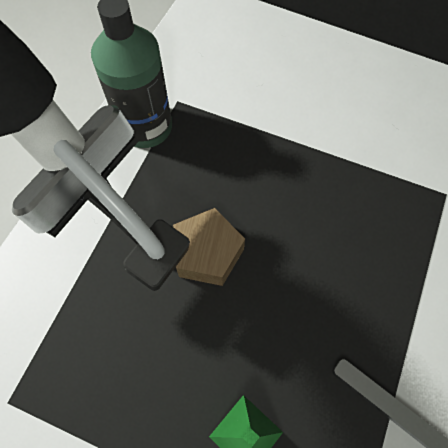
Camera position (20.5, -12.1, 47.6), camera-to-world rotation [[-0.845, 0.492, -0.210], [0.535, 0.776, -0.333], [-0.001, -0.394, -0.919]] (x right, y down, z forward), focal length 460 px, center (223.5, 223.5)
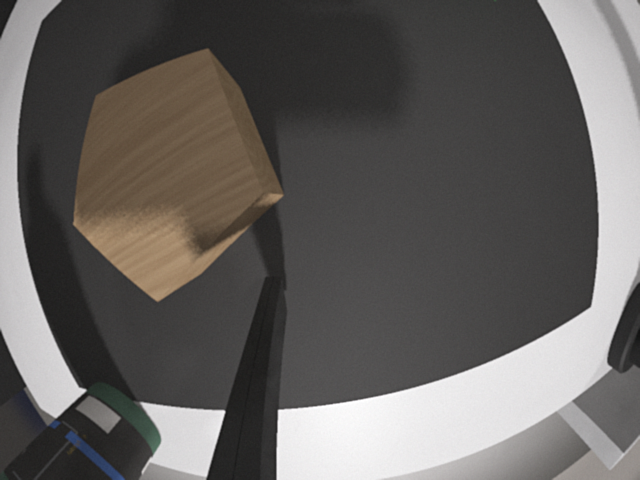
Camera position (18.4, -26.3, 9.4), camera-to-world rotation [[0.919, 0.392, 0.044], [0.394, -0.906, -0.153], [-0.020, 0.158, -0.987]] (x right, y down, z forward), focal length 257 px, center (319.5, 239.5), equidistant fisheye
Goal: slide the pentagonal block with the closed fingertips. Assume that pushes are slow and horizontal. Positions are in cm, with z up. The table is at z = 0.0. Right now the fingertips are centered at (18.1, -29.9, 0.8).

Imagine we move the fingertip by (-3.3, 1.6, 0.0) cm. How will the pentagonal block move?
It slides along with almost no turn.

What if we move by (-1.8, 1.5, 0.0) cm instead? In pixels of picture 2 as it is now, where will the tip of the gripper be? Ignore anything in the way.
(246, 234)
